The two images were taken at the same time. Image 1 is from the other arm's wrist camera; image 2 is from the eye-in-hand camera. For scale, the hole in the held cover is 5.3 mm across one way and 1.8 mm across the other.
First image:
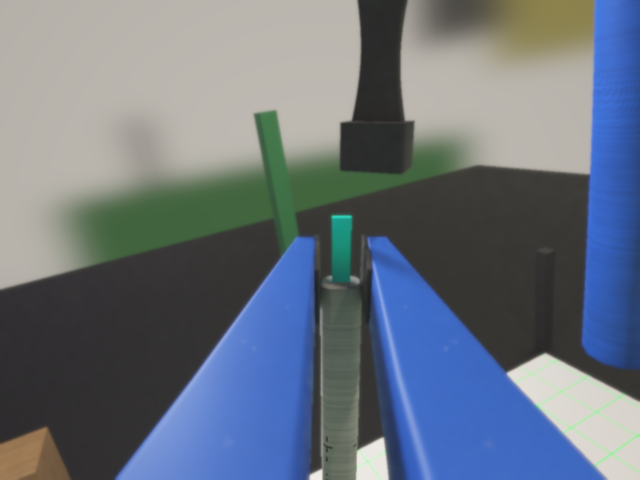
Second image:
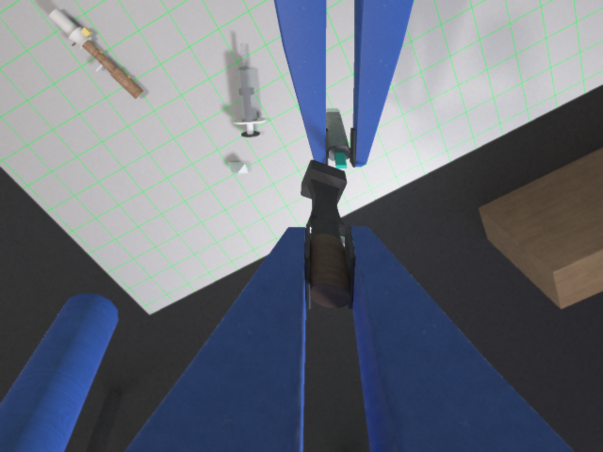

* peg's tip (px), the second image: [341, 166]
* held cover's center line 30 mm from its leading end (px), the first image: [381, 38]
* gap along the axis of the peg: 12.4 mm
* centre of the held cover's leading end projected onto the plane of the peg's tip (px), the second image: [322, 167]

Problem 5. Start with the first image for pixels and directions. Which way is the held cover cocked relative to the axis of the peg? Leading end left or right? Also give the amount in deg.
0°

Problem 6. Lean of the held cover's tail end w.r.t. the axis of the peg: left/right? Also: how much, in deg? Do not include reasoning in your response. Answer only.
0°

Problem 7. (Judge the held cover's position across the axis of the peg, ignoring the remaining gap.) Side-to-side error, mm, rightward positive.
8.6 mm

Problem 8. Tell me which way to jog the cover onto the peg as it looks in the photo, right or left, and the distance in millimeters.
Left, 8.6 millimeters
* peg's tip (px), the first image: [341, 216]

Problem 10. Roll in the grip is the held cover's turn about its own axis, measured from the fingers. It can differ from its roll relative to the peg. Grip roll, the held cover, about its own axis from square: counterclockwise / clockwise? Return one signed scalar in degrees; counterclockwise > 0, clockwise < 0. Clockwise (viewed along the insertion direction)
-21
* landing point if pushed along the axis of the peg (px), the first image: [374, 216]
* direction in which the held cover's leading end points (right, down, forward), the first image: [0.01, 0.95, 0.32]
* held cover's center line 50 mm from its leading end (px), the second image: [326, 237]
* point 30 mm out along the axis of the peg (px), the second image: [346, 194]
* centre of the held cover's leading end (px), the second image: [323, 177]
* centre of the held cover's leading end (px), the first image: [376, 169]

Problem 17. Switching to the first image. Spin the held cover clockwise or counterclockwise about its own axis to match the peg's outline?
counterclockwise

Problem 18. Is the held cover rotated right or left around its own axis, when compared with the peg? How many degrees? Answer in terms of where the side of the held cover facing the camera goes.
left, 21°
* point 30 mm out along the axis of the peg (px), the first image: [342, 95]
